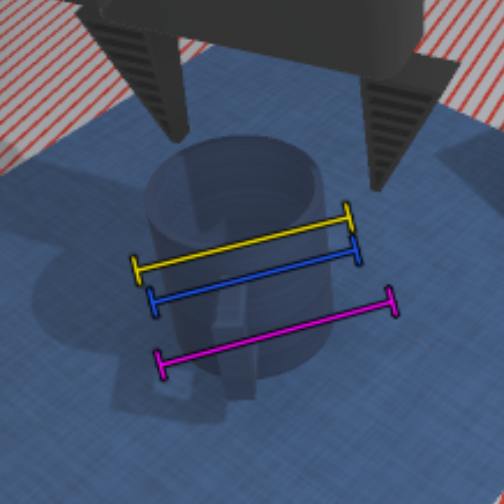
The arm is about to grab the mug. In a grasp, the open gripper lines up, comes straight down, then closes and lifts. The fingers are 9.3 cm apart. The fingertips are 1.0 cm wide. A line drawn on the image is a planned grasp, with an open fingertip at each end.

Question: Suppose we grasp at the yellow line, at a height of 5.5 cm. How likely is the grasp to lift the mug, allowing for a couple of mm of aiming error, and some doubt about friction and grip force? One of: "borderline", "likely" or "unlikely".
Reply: likely
